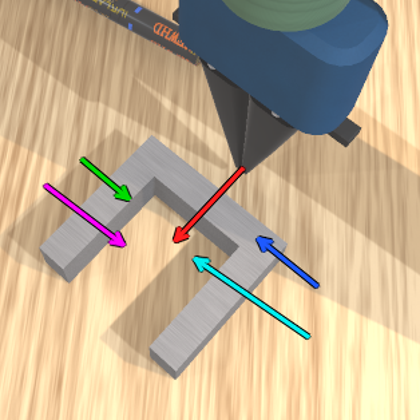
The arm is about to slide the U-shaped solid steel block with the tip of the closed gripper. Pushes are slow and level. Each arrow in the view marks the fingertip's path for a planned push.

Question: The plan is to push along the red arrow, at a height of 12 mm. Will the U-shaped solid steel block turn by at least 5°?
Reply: No
